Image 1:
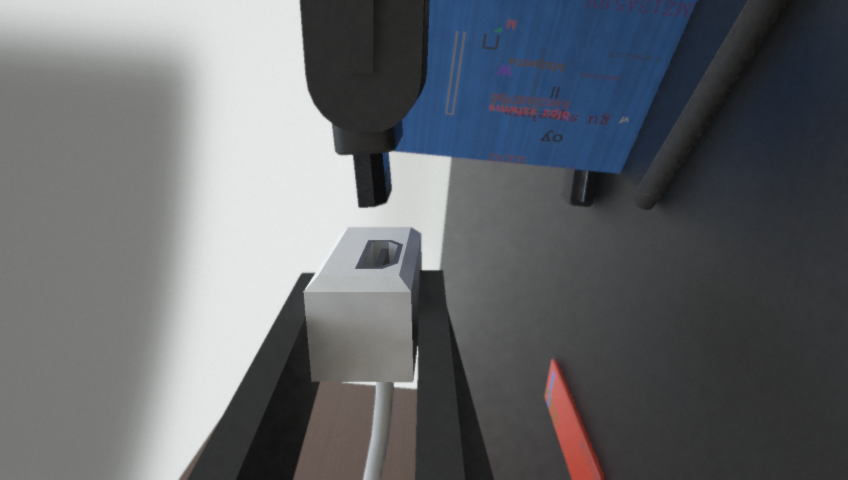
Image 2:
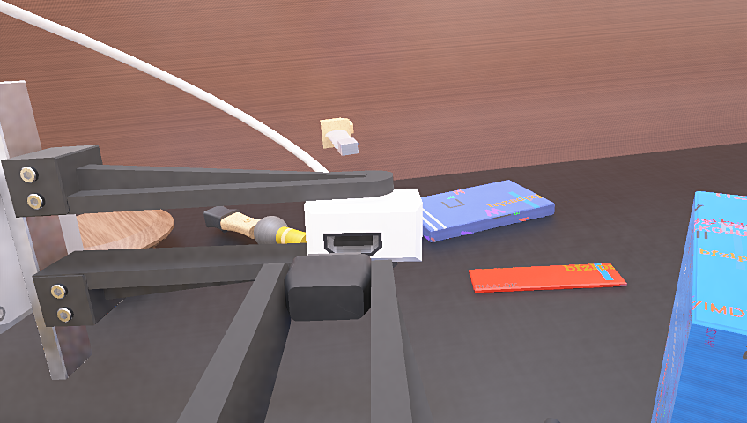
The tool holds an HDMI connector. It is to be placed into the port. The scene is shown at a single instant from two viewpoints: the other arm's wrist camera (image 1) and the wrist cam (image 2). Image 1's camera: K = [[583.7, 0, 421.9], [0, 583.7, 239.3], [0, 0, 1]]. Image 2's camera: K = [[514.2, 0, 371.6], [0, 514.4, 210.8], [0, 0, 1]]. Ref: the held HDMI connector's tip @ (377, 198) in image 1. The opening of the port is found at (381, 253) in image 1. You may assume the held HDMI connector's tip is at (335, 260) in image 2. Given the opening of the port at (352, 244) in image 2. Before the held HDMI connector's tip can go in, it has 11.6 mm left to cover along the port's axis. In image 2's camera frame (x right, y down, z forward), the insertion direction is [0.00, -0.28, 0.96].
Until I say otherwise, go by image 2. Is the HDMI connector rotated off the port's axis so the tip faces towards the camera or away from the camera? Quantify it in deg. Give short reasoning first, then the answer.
If it were straight, the HDMI connector would be seen about 22° from end-on
It's seen about 19° from end-on
Its tail end leans 22 - 19 = 3° towards the camera, so its tip points away from the camera
Answer: 3° away
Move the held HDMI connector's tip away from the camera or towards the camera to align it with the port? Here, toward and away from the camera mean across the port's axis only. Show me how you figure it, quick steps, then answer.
Image 2: tip at (335, 260), port at (352, 244)
Image 1: tip at (377, 198), port at (381, 253)
Let g be the gap along the axis, d the offset away from image 2's camera, and s the offset to the right in image 2
s ≈ -4.2 mm
In image 2 it looks 4.7 mm out along the axis: 0.35 g + 0.94 d + 0.04 s = 4.7
In image 1 it looks 9.6 mm out along the axis: 0.95 g - 0.09 d + 0.3 s = 9.6
Solving: g = 11.5 mm, d = 0.9 mm
Answer: Towards
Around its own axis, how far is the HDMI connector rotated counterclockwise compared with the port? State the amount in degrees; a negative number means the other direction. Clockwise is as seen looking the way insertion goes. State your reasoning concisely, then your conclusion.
Across its tip, its midline runs from (308, 261) to (361, 259)
Matched to the port, that would run from (308, 261) to (361, 260)
So it's rolled about 1° counterclockwise
Answer: 1
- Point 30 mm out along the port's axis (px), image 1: (374, 86)
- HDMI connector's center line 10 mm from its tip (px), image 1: (371, 139)
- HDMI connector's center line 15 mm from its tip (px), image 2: (330, 281)
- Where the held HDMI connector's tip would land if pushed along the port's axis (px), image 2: (337, 245)
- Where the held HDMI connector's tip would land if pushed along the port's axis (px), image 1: (379, 261)
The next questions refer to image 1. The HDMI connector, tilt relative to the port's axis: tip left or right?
Right
